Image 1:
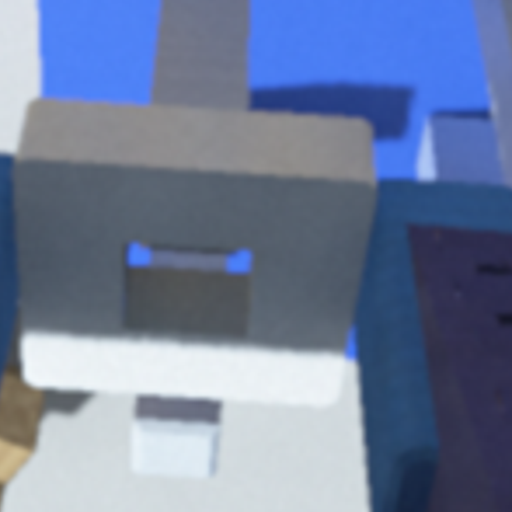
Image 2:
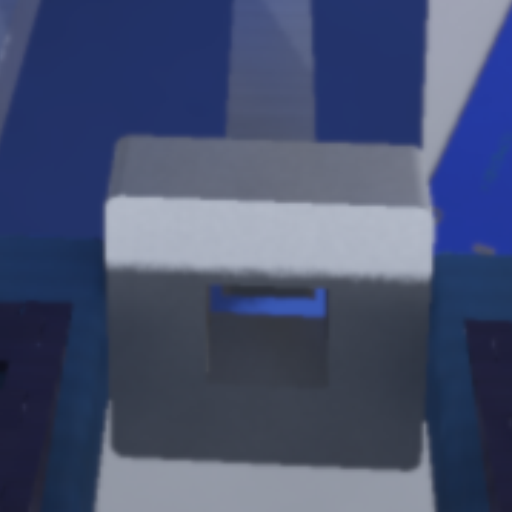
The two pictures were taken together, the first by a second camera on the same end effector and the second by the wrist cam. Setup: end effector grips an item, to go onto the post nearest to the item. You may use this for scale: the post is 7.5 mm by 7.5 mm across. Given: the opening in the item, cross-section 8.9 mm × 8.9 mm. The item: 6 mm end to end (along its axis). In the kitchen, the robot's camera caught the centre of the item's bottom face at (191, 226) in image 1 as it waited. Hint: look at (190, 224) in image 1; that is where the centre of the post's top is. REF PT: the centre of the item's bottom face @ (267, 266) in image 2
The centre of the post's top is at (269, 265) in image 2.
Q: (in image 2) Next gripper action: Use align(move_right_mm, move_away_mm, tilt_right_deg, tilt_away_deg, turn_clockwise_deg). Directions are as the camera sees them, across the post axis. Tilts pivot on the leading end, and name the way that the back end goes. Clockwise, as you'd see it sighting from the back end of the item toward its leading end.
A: align(0.1, 0.1, 0, 0, 0)
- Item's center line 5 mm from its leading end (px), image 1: (188, 278)
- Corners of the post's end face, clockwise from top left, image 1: (150, 191), (234, 197), (229, 255), (148, 249)
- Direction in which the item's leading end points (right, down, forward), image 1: [0.05, -0.66, 0.75]
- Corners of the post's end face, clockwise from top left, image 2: (230, 231), (308, 235), (307, 299), (230, 296)
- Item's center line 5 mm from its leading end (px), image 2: (267, 322)
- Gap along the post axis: 0.2 mm
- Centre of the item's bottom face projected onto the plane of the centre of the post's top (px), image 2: (267, 264)
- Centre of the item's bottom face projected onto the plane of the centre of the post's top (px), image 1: (191, 225)
